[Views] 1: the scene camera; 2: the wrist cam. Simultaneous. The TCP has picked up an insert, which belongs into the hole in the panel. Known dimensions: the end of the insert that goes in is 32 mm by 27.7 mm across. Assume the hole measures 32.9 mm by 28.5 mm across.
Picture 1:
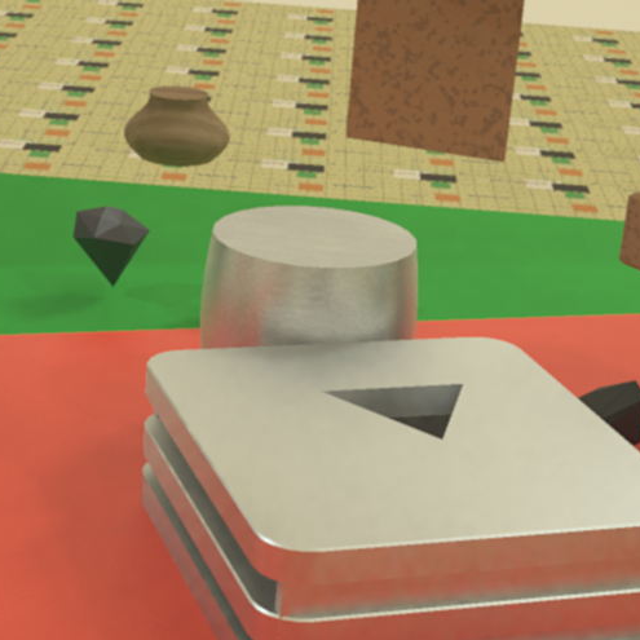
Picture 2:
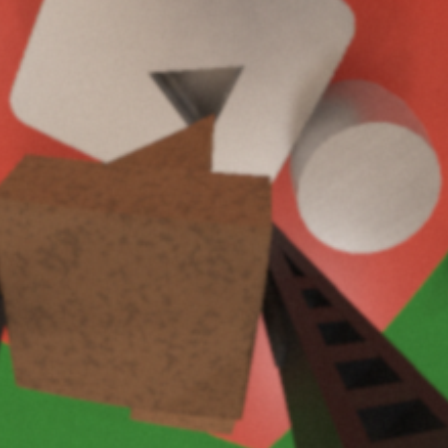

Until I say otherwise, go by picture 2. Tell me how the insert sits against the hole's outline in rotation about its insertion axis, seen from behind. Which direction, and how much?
Counterclockwise, 22 degrees

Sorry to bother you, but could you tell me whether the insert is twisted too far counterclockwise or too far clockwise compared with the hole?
Counterclockwise
